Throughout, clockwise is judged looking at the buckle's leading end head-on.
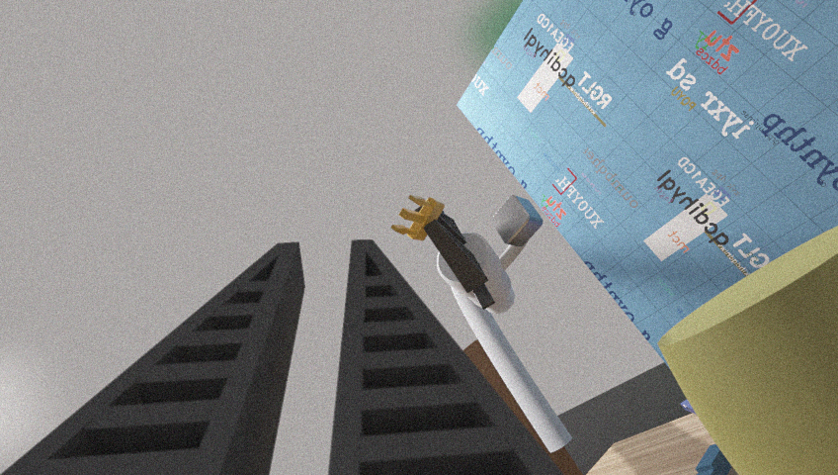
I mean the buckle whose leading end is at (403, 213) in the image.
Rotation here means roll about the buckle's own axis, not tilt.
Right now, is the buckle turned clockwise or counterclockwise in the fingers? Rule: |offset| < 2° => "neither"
counterclockwise
